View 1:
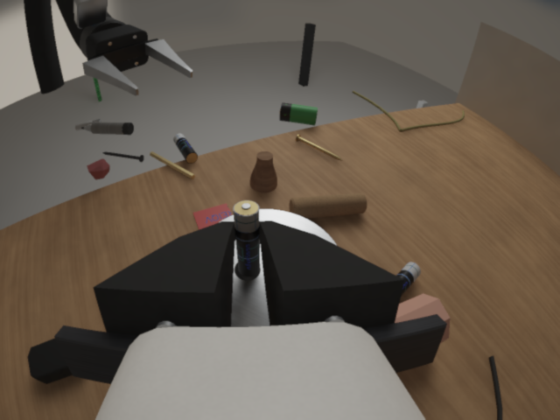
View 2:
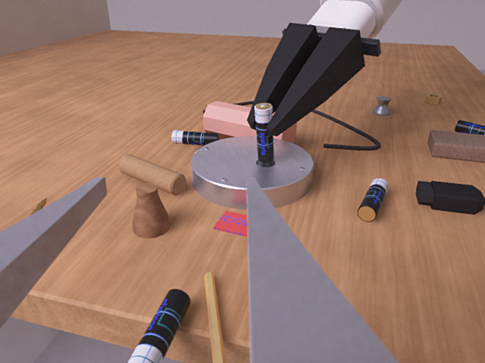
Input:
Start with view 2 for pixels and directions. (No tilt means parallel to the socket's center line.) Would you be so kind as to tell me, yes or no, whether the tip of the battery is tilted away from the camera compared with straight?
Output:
Yes

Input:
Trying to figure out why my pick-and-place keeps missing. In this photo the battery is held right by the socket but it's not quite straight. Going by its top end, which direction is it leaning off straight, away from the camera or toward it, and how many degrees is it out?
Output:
Toward the camera, 7.0°

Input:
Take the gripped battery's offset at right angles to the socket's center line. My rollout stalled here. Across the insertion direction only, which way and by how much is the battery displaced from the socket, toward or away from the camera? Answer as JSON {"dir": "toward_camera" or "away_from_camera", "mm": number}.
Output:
{"dir": "away_from_camera", "mm": 2.1}

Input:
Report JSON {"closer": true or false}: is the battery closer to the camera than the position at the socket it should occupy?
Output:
{"closer": false}

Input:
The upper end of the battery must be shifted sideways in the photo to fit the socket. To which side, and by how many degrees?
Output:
Right, 4.0°

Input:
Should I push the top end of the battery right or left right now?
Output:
Right
